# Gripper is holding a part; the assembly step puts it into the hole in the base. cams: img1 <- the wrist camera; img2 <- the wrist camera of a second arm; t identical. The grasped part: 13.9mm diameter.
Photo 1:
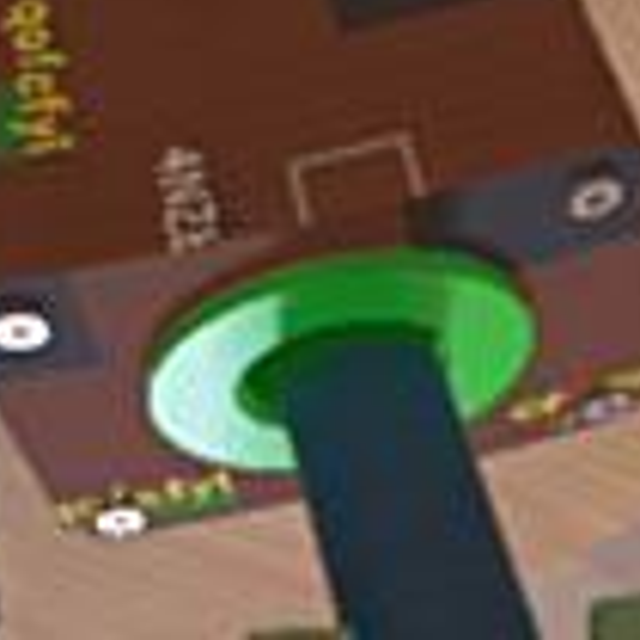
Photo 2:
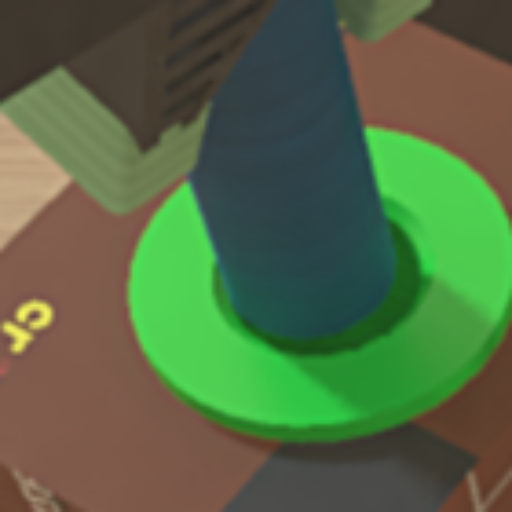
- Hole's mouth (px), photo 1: [343, 378]
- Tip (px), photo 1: [362, 388]
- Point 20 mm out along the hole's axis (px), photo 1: [398, 580]
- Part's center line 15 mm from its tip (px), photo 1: [407, 535]
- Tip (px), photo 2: [310, 268]
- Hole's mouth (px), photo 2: [323, 269]
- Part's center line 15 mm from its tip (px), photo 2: [275, 148]
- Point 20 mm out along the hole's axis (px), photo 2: [274, 100]
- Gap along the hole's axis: 1 mm
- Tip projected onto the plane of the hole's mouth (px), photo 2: [313, 279]
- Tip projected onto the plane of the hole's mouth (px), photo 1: [358, 375]

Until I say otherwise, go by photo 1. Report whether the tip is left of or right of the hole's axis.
Right

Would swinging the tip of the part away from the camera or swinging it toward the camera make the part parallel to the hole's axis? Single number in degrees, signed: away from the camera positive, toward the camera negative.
-2

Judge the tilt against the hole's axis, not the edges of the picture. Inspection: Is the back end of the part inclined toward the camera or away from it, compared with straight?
The back end is inclined 2° toward the camera.
